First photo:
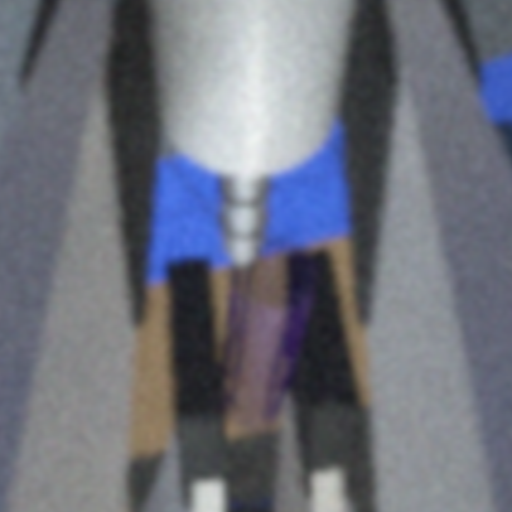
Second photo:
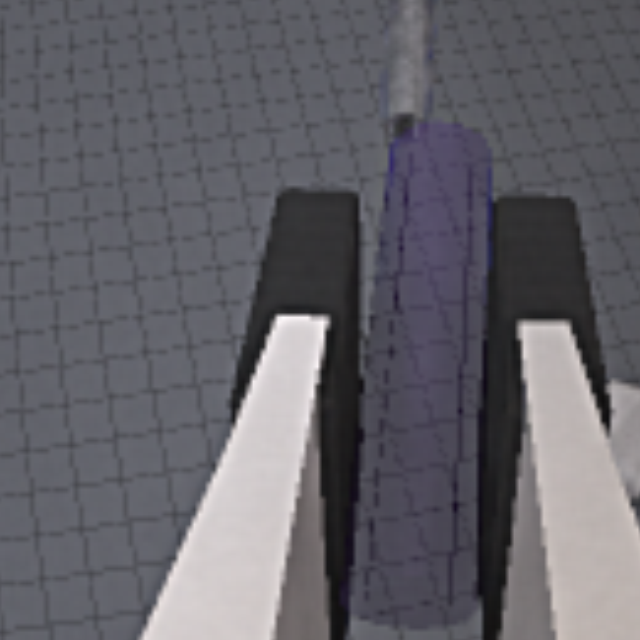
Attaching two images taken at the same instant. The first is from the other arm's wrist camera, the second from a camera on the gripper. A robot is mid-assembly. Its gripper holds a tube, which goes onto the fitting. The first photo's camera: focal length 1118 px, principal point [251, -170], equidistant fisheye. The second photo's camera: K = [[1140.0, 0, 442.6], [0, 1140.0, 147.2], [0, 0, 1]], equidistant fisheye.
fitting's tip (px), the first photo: [242, 245]
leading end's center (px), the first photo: [274, 269]
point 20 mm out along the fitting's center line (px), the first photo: [239, 329]
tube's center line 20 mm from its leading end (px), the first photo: [259, 355]
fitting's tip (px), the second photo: [405, 128]
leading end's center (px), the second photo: [441, 156]
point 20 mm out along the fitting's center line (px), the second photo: [394, 357]
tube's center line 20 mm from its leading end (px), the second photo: [423, 392]
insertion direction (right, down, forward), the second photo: [0.01, -0.72, 0.69]
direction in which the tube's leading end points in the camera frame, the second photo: [0.05, -0.69, 0.72]
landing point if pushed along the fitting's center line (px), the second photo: [442, 121]
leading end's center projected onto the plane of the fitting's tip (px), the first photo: [275, 252]
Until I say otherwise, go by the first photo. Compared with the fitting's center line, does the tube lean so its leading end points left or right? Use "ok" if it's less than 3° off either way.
ok
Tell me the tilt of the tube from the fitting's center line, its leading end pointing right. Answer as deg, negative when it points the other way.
2
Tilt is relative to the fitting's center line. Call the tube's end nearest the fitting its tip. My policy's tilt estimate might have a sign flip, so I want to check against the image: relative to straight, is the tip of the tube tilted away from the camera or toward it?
The tip is tilted away from the camera.
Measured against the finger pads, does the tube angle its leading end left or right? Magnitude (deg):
2° right
